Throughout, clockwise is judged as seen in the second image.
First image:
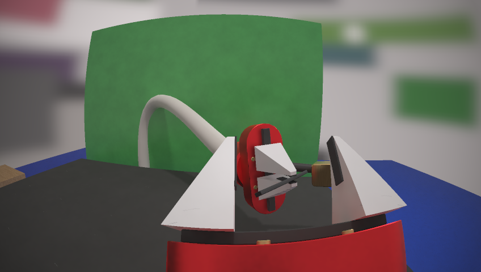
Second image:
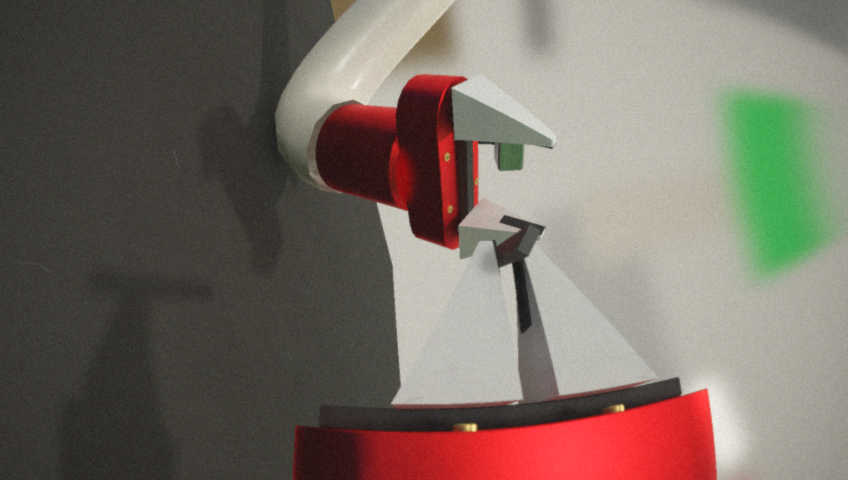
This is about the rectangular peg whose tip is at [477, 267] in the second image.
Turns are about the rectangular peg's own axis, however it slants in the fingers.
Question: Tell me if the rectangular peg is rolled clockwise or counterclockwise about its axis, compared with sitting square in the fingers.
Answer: clockwise
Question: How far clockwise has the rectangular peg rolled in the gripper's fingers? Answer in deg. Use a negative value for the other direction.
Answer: 29.5
